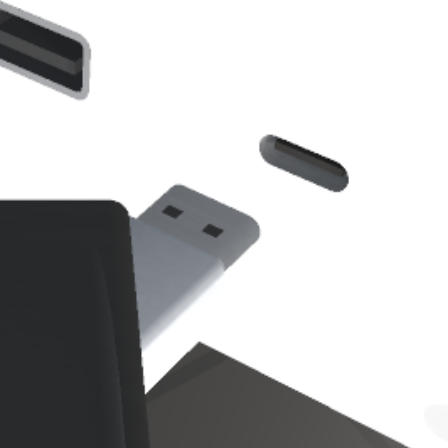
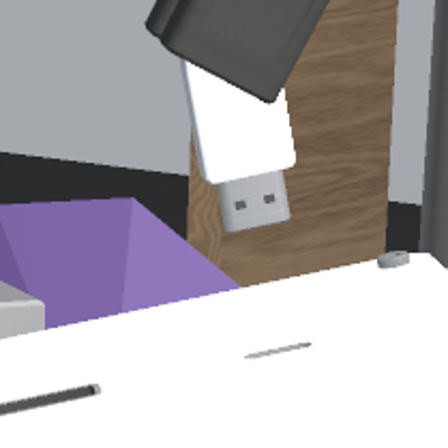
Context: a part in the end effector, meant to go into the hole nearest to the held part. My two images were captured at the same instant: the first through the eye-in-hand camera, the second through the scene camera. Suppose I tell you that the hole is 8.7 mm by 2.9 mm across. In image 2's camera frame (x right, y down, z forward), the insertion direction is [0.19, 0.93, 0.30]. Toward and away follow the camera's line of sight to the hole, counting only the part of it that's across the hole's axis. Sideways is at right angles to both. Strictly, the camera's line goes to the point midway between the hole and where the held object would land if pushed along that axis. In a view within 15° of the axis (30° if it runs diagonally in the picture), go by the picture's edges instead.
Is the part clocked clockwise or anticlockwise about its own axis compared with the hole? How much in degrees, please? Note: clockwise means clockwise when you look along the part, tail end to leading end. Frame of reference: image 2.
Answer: 0°

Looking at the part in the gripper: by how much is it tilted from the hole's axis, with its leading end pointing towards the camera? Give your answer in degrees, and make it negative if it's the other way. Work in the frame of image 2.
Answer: -4

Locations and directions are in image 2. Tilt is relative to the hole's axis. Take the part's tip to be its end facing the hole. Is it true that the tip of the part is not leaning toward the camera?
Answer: Yes

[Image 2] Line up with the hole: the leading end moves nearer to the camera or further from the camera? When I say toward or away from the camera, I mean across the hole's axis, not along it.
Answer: Nearer
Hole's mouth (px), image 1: (303, 163)
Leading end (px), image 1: (216, 211)
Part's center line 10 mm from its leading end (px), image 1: (139, 282)
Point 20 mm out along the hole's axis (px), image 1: (167, 280)
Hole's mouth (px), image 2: (277, 350)
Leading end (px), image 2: (257, 225)
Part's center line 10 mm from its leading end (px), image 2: (244, 147)
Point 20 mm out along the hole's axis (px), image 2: (249, 193)
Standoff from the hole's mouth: 15.1 mm
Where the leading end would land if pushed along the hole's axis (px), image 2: (279, 342)
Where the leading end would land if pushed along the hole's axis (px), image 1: (318, 124)
